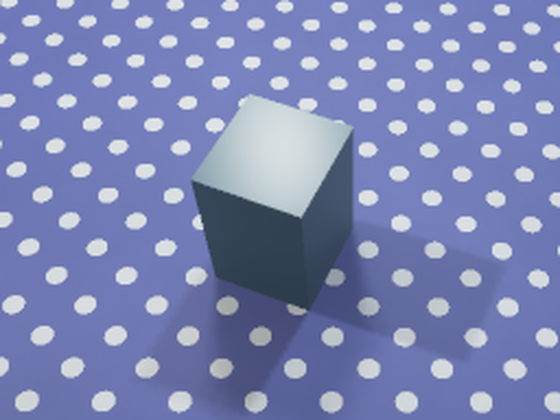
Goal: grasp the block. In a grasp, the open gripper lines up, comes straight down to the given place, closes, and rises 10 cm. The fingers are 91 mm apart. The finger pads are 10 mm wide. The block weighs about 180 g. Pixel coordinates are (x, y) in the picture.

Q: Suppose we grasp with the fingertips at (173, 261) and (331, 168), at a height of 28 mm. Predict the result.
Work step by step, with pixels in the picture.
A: Way in: clear.
The fingers overlap it by 44 mm from their tips.
Width at the pads: 63 mm
Once gripped, the pads press on it about 10° from head-on.
Weight: about 180 g
Center of mass: (280, 206), 12 mm horizontally from the middle of where it's gripped
The pads can hold that.
Answer: It's held firmly, and lifts cleanly.
